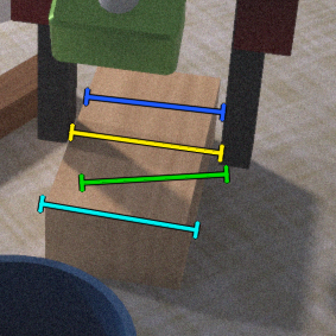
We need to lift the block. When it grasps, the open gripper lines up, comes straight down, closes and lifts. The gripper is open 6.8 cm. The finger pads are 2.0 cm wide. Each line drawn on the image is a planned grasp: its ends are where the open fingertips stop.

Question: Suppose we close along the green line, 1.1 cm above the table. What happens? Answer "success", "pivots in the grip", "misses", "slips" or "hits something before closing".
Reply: hits something before closing
